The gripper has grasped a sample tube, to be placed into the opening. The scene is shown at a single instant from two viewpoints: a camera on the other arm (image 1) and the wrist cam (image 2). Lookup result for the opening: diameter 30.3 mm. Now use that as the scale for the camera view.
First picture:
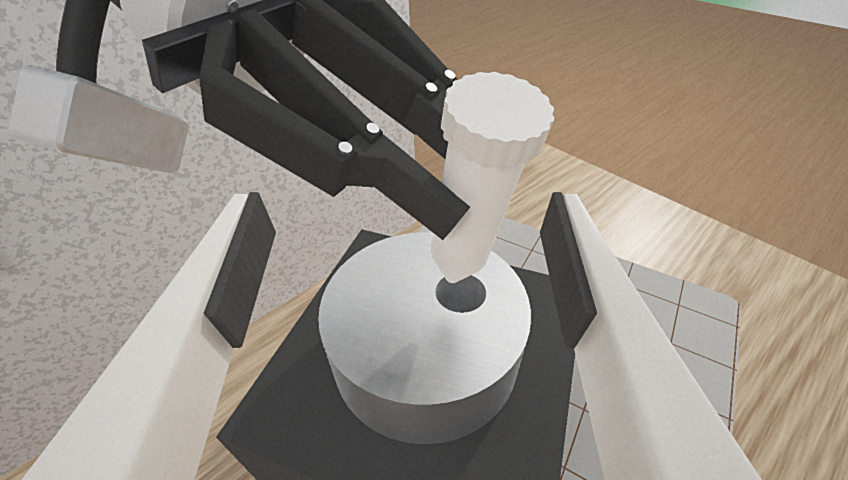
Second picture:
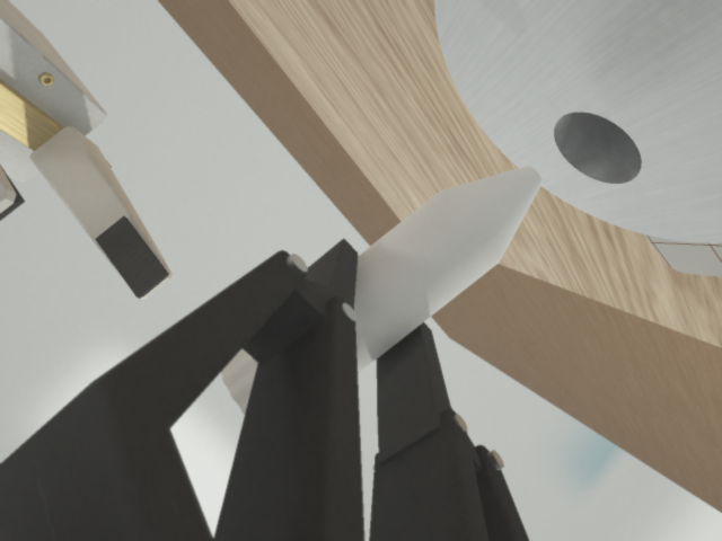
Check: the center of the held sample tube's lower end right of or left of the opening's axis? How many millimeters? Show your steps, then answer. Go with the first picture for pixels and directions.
Tip at (452, 277), opening at (460, 291)
Gap along the axis ≈ 22.7 mm
Pushed straight in, it lands at (451, 303)
Its miss has a component of 9.1 px left
Scale that way ≈ 1.72 px/mm
Offset = 9.1 / 1.72 = 5.3 mm
So: left, 5.3 mm
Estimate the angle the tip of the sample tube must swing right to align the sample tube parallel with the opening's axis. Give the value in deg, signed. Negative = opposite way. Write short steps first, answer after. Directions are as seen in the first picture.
Tip at (452, 277)
50 mm back along its center line: (468, 219)
If it were straight, that would be at (455, 204)
The difference has a component of 13.4 px right
At about 2.25 px/mm, that's 13.4 / 2.25 = 6.0 mm
Its tail end leans asin(6.0 / 50) = 7° that way, so its tip points left
So: 7
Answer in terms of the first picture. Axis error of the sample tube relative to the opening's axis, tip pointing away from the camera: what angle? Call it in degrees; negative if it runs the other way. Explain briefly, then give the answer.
Tip at (452, 277)
50 mm back along its center line: (468, 219)
If it were straight, that would be at (455, 204)
The difference has a component of 12.4 px towards the camera
At about 1.44 px/mm, that's 12.4 / 1.44 = 8.6 mm
Its tail end leans asin(8.6 / 50) = 10° that way, so its tip points away from the camera
So: 10
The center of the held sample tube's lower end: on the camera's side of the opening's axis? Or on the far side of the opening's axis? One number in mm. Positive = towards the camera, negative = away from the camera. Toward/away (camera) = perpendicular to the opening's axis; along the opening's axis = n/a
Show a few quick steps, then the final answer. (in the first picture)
The first picture: tip at (452, 277), opening at (460, 291)
The second picture: tip at (534, 175), opening at (595, 149)
Let g be the gap along the axis, d the offset away from the first picture's camera, and s the offset to the right in the first picture
s ≈ -5.3 mm
In the first picture it looks 7.5 mm out along the axis: 0.63 g + 0.77 d + 0.01 s = 7.5
In the second picture it looks -8.7 mm across the axis (right is positive): 1.0 d - 0.03 s = -8.7
Solving: g = 22.8 mm, d = -8.9 mm
So: 8.9
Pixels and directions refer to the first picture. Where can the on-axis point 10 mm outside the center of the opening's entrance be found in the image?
(461, 280)
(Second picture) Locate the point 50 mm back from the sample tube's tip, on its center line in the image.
(406, 275)
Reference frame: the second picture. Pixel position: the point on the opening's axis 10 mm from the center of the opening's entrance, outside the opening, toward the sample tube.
(575, 171)
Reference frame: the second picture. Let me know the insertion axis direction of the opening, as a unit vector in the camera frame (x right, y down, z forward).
[0.68, -0.73, 0.13]
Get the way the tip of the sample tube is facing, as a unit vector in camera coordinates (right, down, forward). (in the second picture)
[0.78, -0.62, -0.02]
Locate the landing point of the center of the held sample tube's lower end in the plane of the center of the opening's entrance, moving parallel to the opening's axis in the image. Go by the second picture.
(579, 124)
